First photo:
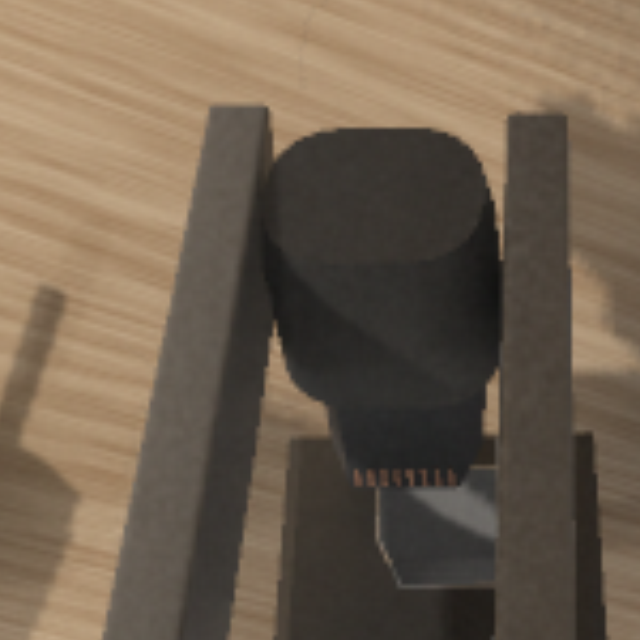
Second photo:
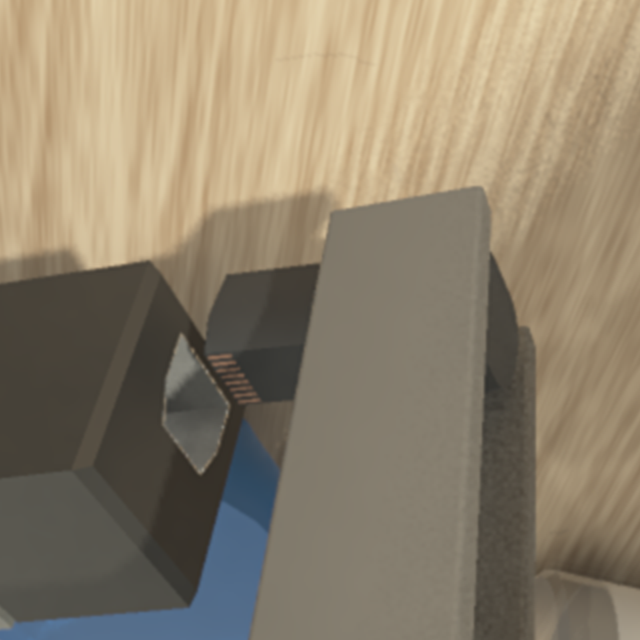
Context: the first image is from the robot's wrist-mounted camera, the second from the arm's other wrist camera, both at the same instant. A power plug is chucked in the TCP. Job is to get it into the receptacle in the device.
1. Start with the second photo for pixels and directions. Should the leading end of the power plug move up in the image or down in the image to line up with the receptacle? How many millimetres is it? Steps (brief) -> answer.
Tip at (234, 345), receptacle at (194, 409)
Gap along the axis ≈ 6.9 mm
Pushed straight in, it lands at (190, 351)
Its miss has a component of 57.8 px up in the image
Scale that way ≈ 7.09 px/mm
Offset = 57.8 / 7.09 = 8.2 mm
So: 8.2 mm down

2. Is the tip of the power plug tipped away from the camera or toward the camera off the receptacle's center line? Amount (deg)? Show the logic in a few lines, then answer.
If it were straight, the power plug would be seen about 64° from end-on
It's seen about 59° from end-on
Its back end leans 64 - 59 = 5° toward the camera, so its tip points away from the camera
So: 5° away

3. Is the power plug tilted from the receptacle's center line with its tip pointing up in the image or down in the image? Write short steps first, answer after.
Tip at (234, 345)
30 mm back along its center line: (431, 324)
If it were straight, that would be at (437, 317)
The difference has a component of 6.8 px down in the image
At about 7.45 px/mm, that's 6.8 / 7.45 = 0.9 mm
Its back end leans asin(0.9 / 30) = 2° that way, so its tip points up in the image
So: Up

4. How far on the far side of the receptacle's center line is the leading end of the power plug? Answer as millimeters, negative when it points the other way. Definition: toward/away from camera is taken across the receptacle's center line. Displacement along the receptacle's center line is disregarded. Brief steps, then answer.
The second photo: tip at (234, 345), receptacle at (194, 409)
The first photo: tip at (409, 432), receptacle at (458, 524)
Let g be the gap along the axis, d the offset away from the second photo's camera, and s the offset downward in the second photo
s ≈ -8.2 mm
In the second photo it looks 6.3 mm out along the axis: 0.88 g + 0.47 d + 0.01 s = 6.3
In the first photo it looks -4.7 mm across the axis (right is positive): 0.76 d + 0.65 s = -4.7
Solving: g = 6.8 mm, d = 0.8 mm
So: +0.8

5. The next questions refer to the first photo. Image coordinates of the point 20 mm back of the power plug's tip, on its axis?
(392, 320)

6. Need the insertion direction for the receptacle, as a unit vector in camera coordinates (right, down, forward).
[0.01, 0.71, 0.70]

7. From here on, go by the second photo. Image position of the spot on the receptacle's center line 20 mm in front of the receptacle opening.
(326, 392)

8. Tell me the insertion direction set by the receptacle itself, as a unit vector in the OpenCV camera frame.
[-0.96, 0.15, 0.22]

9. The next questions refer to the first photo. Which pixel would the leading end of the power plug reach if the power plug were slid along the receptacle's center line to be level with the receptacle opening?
(411, 471)

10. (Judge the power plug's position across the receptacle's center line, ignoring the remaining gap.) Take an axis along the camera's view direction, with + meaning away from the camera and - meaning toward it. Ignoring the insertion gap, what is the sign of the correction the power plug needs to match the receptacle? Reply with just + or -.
-

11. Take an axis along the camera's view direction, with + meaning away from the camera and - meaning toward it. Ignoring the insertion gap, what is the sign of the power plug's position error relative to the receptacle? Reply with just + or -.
+
